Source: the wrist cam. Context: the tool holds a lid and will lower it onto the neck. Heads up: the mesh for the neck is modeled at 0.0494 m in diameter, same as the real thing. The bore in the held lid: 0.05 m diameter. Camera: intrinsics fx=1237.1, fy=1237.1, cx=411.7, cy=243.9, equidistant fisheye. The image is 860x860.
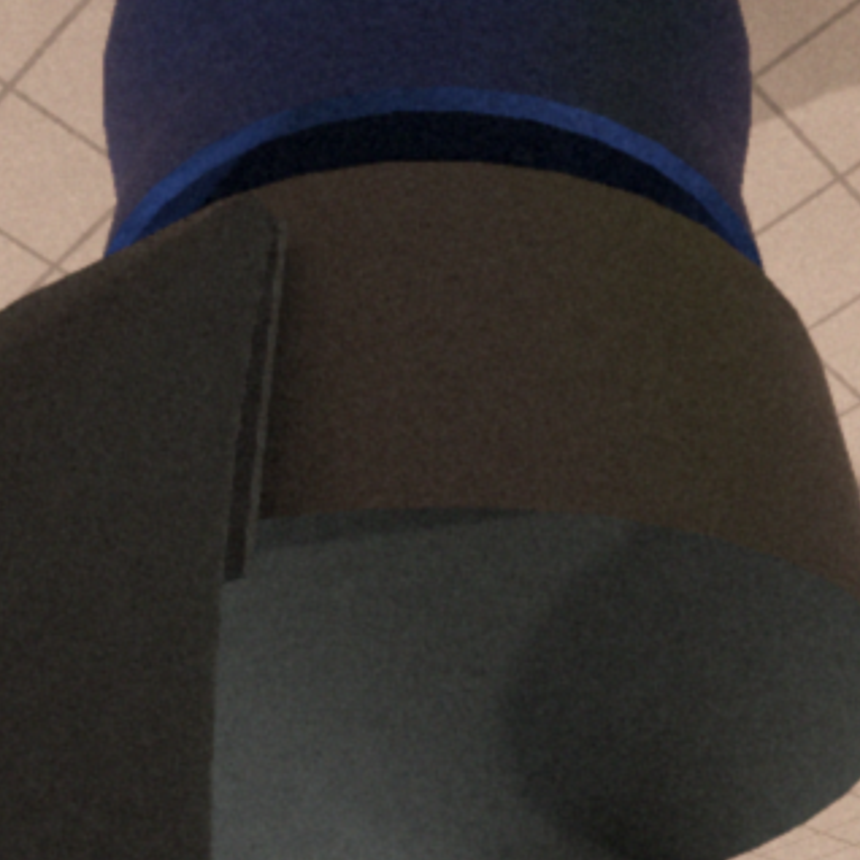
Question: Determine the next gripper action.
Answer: It's lined up and straight, so slide it straight on.

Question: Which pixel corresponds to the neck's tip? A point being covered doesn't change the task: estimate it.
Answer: (432, 381)

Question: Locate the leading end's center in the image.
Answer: (432, 473)

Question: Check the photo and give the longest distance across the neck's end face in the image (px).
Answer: 658

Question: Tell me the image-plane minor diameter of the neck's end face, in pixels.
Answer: 450

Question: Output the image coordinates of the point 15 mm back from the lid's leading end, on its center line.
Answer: (434, 670)

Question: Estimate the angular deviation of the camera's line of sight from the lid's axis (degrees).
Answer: 52

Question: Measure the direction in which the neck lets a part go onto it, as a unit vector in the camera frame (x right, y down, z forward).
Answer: [0.00, -0.67, 0.74]

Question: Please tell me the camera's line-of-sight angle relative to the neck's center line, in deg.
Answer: 48

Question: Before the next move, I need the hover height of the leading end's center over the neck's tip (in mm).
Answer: 8.2

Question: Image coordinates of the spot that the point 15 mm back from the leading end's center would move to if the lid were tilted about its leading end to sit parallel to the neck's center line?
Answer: (434, 671)

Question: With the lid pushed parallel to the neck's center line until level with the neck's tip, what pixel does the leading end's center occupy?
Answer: (430, 383)
